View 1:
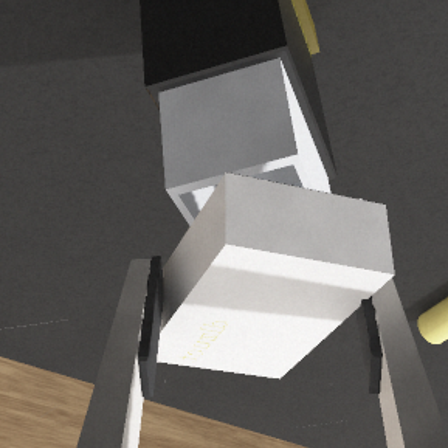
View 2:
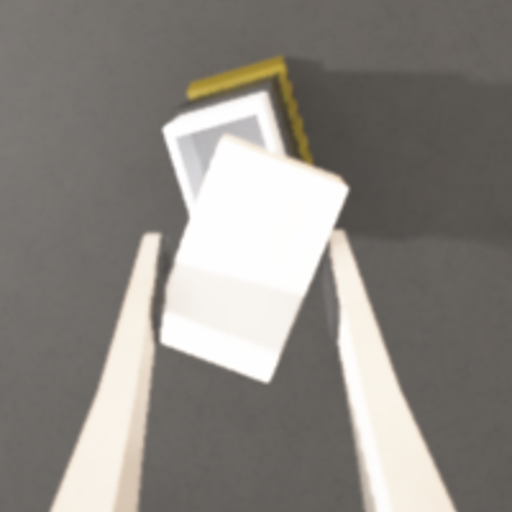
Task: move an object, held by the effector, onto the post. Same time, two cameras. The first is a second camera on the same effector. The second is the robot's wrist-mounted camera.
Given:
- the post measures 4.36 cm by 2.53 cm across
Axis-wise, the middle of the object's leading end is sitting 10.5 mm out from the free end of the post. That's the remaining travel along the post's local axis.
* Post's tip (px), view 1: [263, 230]
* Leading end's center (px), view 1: [254, 253]
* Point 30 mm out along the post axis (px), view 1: [284, 372]
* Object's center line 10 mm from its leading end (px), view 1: [256, 303]
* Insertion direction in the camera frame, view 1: [-0.10, -0.78, 0.62]
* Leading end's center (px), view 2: [245, 246]
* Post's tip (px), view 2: [236, 197]
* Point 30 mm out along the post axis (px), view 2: [222, 231]
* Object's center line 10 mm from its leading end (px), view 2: [245, 259]
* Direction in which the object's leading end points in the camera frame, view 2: [0.03, -0.12, 0.99]
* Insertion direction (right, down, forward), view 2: [0.13, -0.15, 0.98]
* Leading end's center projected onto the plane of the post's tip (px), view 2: [248, 233]
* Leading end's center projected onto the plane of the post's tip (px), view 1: [248, 205]
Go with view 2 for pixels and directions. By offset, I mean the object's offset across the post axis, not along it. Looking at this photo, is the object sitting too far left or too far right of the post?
It's sitting too far right.
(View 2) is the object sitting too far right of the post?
yes
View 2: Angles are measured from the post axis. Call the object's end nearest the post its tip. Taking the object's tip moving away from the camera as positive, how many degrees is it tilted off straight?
4°
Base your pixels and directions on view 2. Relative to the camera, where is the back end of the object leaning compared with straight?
Toward the camera
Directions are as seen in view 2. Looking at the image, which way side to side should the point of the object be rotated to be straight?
Right
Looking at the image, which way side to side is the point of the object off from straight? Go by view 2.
Left
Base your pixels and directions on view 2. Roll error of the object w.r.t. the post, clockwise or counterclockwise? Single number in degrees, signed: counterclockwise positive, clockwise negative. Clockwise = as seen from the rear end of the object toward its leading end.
-38
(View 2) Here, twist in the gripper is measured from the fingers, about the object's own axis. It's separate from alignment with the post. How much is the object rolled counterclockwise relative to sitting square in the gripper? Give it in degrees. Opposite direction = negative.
-22
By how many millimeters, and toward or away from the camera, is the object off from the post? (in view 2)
8.0 mm away from the camera.
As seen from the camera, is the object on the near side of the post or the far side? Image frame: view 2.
far
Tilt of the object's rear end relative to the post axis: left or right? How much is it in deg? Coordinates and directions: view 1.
Left, 6°
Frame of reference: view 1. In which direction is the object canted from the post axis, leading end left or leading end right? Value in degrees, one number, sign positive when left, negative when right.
-6
